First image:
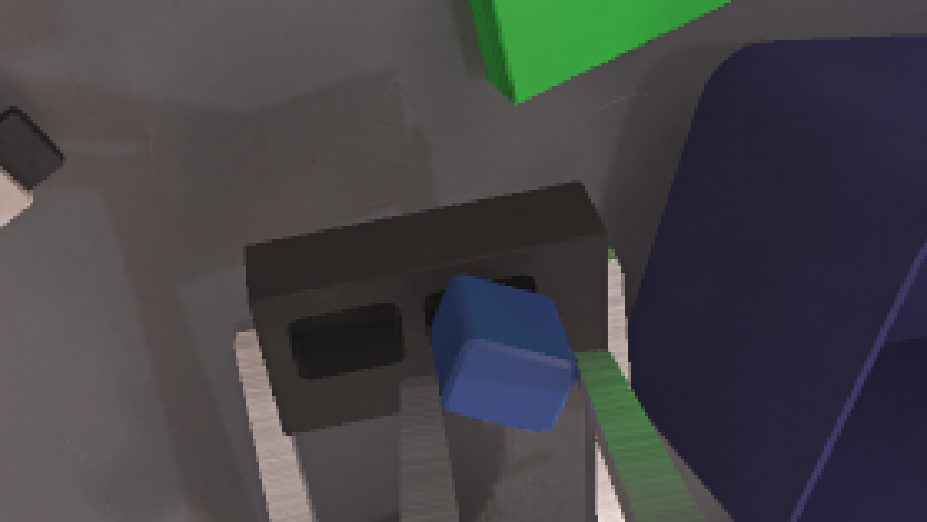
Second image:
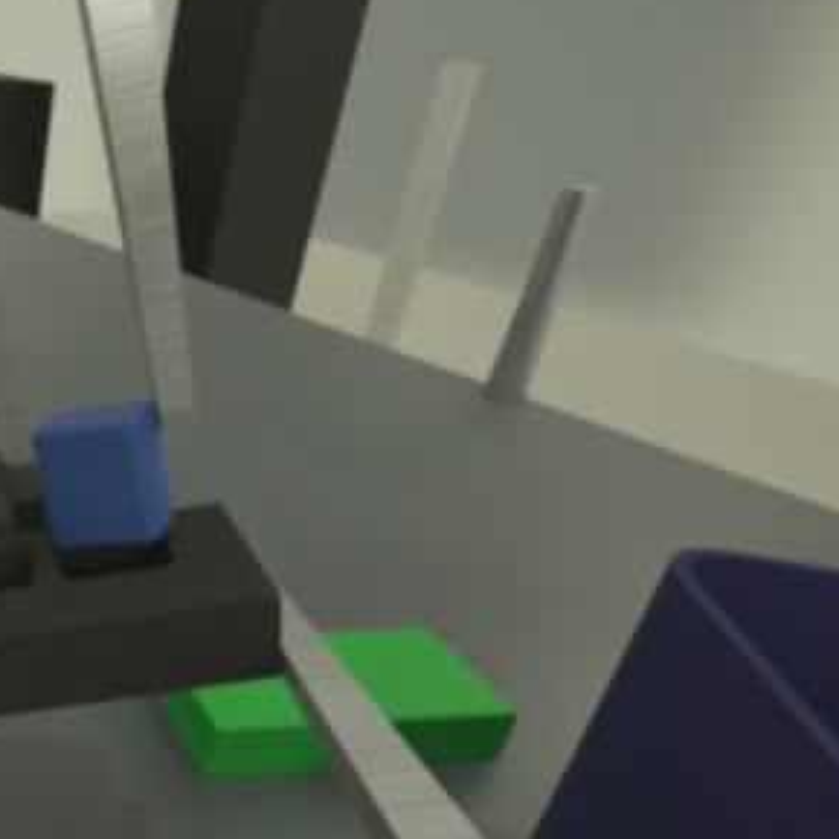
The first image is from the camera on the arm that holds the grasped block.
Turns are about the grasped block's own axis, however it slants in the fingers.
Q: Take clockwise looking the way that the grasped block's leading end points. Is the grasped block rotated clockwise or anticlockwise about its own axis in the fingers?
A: clockwise
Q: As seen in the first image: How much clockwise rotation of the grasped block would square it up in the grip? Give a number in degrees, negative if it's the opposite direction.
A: -26
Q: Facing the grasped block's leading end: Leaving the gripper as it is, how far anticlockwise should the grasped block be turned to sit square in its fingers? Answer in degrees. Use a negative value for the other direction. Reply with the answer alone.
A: -26
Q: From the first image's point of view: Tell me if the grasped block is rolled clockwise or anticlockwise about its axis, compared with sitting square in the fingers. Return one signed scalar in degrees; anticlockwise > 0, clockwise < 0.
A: -26
